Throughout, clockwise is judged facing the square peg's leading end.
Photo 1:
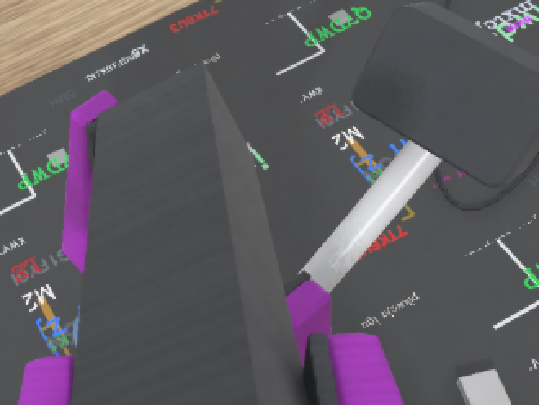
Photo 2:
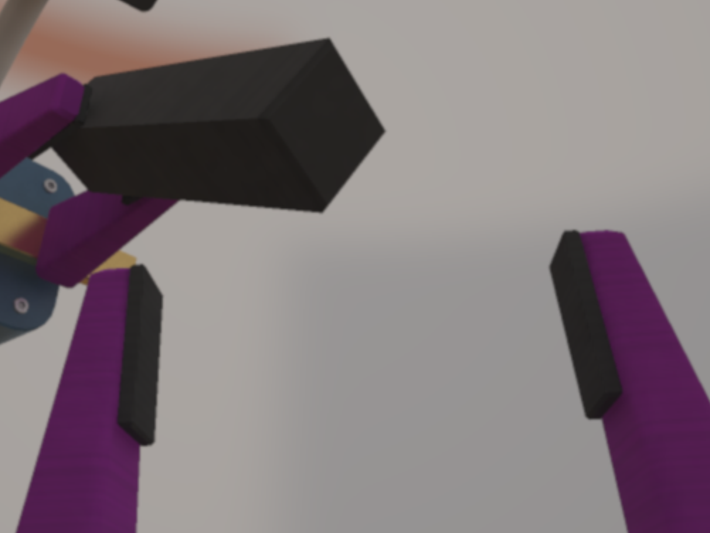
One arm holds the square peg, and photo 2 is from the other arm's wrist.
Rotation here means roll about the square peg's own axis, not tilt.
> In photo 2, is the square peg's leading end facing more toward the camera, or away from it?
toward
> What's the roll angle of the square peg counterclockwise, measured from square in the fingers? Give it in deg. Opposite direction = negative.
-22.4
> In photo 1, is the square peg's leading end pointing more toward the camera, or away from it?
away
